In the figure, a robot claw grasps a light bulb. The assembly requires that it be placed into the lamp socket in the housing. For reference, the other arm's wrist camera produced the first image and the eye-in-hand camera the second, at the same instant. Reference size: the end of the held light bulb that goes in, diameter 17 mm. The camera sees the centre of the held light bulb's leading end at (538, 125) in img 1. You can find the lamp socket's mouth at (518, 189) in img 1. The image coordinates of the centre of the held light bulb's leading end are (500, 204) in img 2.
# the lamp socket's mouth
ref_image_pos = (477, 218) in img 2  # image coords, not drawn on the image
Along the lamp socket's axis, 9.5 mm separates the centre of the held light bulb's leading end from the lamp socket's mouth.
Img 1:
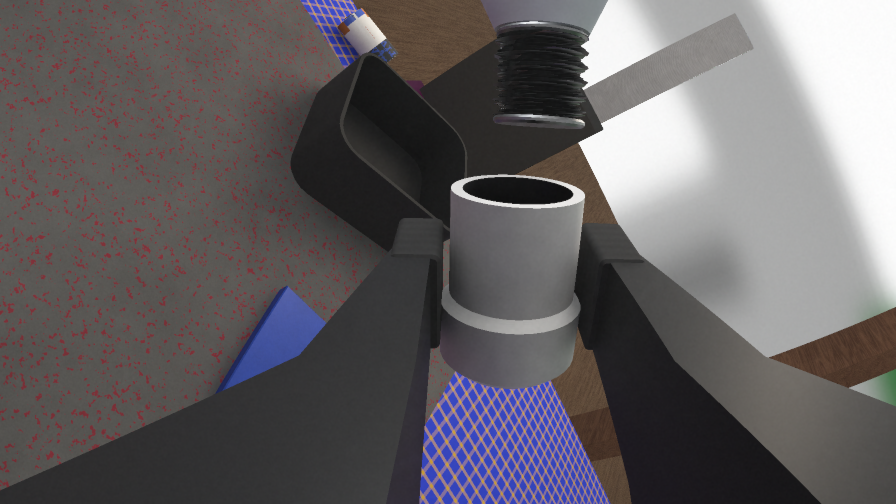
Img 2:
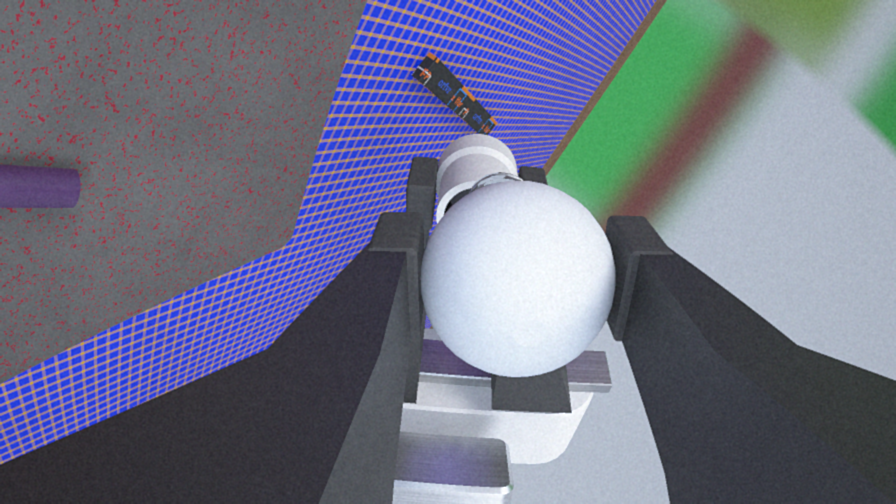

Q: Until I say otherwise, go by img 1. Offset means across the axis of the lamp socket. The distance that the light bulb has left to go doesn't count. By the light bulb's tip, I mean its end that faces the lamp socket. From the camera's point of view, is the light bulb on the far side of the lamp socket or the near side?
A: The far side
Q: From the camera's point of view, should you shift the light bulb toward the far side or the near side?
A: The near side
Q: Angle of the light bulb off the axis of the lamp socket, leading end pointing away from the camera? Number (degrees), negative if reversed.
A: -9
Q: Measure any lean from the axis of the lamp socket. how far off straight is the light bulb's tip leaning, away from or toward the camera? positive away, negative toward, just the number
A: -9°
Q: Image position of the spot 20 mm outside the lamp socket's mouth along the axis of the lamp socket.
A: (523, 65)
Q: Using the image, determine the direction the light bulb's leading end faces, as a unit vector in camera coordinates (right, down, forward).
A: [-0.04, 0.97, 0.23]
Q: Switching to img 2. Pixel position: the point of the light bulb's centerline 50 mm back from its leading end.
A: (527, 319)
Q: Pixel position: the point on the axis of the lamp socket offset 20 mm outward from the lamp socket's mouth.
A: (478, 261)
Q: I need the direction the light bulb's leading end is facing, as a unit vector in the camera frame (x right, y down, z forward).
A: [0.02, -0.44, 0.90]
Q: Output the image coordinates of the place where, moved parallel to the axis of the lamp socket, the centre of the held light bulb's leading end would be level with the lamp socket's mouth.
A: (498, 187)
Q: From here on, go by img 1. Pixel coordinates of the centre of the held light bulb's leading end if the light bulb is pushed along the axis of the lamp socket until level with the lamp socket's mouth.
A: (535, 177)
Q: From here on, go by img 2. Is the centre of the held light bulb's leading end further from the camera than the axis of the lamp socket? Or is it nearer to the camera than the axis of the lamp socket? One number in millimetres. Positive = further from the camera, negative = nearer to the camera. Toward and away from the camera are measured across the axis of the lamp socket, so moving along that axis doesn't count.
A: -8.8
